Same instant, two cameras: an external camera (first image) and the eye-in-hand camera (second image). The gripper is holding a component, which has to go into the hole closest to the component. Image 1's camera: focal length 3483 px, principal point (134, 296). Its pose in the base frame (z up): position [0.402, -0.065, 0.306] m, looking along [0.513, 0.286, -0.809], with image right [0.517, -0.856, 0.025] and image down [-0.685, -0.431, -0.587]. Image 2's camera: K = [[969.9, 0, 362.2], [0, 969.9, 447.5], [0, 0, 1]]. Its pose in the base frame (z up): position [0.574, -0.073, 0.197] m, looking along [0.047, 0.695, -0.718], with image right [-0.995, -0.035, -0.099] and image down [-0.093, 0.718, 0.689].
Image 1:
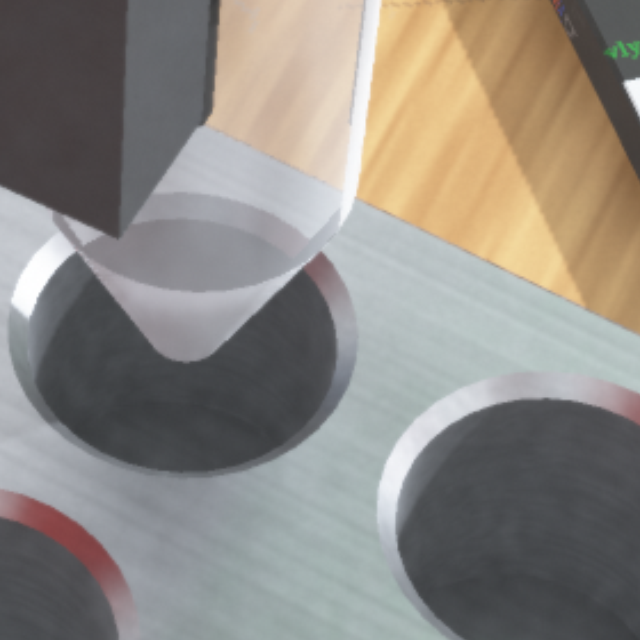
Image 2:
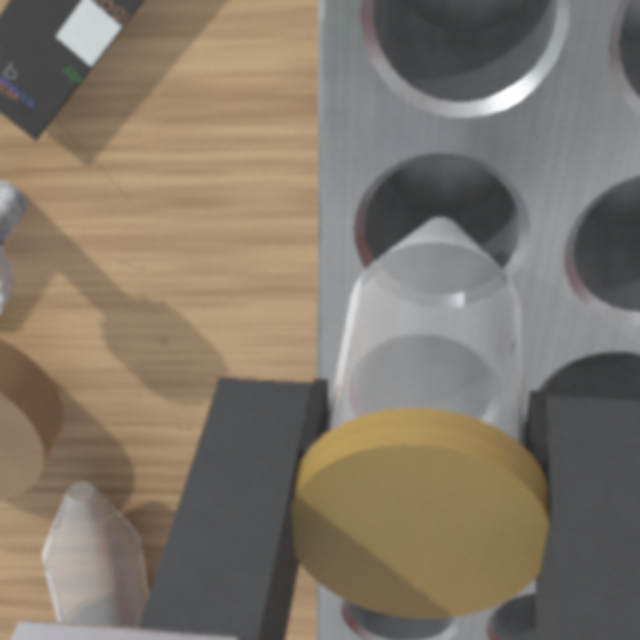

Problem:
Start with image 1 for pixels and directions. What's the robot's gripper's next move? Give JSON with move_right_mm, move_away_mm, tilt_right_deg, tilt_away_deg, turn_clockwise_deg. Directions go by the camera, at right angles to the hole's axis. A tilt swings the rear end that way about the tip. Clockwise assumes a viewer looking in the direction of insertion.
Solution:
{"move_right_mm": -0.2, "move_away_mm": 0.0, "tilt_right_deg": 0, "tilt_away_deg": 0, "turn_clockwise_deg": 0}
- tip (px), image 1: (185, 330)
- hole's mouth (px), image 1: (183, 331)
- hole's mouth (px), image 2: (441, 235)
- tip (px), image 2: (440, 234)
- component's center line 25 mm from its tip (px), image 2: (434, 312)
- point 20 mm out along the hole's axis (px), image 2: (436, 296)
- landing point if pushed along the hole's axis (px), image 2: (440, 234)
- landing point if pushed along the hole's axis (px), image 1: (185, 331)
